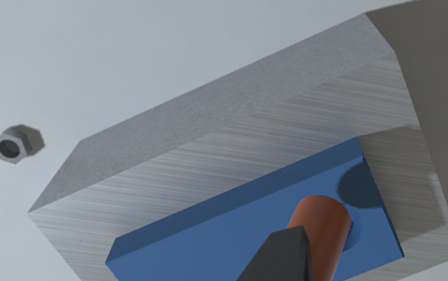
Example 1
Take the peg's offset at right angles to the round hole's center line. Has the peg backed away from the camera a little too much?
No
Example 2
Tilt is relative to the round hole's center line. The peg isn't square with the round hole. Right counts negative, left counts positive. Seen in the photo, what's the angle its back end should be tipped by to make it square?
-21°
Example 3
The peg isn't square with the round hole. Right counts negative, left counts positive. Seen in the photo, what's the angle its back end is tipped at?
21°
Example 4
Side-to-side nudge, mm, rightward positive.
2 mm
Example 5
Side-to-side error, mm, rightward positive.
-2 mm
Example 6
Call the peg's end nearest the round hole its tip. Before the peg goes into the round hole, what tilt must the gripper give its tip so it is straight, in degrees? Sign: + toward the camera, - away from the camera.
-6°
